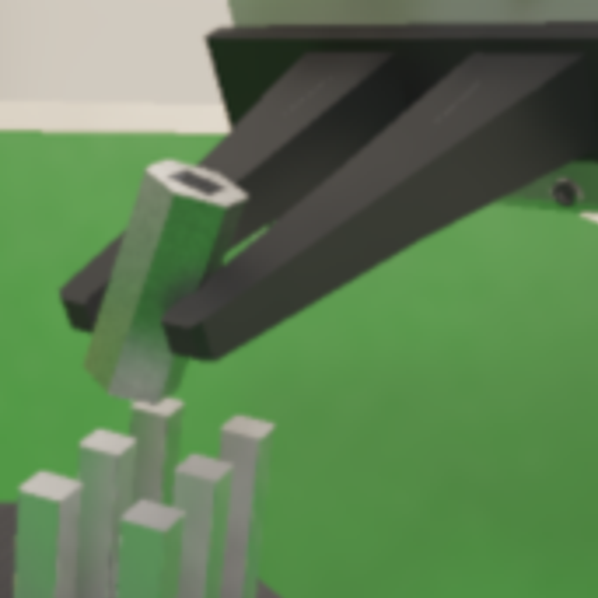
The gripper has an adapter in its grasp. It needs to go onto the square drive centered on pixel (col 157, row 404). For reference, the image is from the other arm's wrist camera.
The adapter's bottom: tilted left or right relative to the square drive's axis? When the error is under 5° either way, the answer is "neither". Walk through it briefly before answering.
Bottom at (130, 379)
30 mm back along its center line: (194, 190)
If it were straight, that would be at (144, 174)
The difference has a component of 50.2 px right
At about 7.4 px/mm, that's 50.2 / 7.4 = 6.8 mm
Its top leans asin(6.8 / 30) = 13° that way, so its bottom points left
So: left

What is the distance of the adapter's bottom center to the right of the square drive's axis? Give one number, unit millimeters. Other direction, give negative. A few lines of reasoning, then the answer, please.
Bottom at (130, 379), square drive at (157, 404)
Gap along the axis ≈ 8.6 mm
Pushed straight on, it lands at (126, 435)
Its miss has a component of 29.1 px left
Scale that way ≈ 6.68 px/mm
Offset = 29.1 / 6.68 = 4.4 mm
So: -4.4

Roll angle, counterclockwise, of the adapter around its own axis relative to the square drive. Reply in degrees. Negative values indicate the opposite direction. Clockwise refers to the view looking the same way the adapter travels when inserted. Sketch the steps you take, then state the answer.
Across its bottom, its midline runs from (93, 360) to (167, 399)
Matched to the square drive, that would run from (93, 361) to (167, 399)
So it's rolled about 1° clockwise
So: -1

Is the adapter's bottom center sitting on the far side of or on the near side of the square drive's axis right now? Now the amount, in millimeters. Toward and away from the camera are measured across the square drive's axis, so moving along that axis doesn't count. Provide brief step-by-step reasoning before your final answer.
Bottom at (130, 379), square drive at (157, 404)
Gap along the axis ≈ 8.6 mm
Pushed straight on, it lands at (126, 435)
Its miss has a component of 33.2 px to the near side
Scale that way ≈ 2.63 px/mm
Offset = 33.2 / 2.63 = 12.6 mm
So: near side, 12.6 mm

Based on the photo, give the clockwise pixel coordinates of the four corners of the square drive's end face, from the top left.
(130, 406), (147, 393), (184, 402), (167, 415)

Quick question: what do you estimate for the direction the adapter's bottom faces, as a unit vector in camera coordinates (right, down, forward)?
[-0.29, 0.87, 0.39]

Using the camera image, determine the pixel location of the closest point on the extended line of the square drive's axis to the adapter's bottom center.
(161, 351)

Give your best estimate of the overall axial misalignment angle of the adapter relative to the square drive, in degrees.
14°
